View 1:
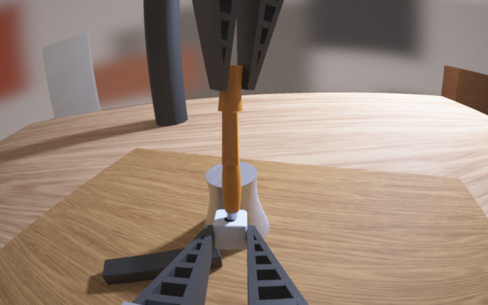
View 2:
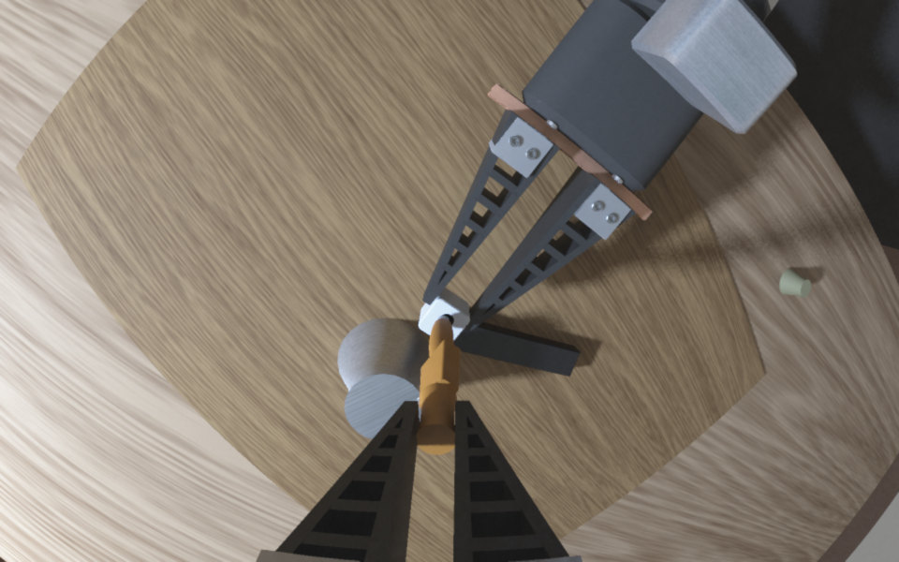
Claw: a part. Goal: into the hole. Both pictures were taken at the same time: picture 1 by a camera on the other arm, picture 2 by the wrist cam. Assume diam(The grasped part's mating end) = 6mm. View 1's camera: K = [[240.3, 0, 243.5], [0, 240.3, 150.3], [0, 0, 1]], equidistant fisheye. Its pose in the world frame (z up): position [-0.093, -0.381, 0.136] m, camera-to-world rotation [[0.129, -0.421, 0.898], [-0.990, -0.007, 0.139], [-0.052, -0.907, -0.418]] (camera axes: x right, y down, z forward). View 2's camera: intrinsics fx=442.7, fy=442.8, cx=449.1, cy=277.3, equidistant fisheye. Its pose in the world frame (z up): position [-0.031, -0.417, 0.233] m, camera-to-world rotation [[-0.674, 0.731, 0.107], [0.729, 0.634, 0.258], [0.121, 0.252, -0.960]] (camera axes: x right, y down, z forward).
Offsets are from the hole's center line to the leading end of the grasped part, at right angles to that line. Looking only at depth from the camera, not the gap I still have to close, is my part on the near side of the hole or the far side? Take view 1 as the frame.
It's on the far side.

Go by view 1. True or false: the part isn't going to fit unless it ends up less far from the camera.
True

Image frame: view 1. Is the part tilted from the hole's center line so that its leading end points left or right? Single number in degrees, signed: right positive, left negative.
0
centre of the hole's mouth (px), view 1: (230, 219)
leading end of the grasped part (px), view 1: (232, 217)
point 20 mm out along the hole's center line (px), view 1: (229, 186)
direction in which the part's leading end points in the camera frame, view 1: [0.00, 0.96, 0.27]
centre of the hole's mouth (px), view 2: (446, 320)
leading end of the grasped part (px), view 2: (442, 321)
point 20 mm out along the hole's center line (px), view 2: (445, 341)
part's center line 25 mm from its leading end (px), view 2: (441, 348)
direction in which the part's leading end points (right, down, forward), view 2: [0.01, -0.34, 0.94]
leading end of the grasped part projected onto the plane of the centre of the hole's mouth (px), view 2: (442, 321)
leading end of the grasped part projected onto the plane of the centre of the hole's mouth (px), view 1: (232, 217)

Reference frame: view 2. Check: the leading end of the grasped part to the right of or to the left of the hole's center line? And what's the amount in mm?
left, 1.7 mm

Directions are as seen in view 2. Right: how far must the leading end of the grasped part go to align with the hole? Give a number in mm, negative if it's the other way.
1.7
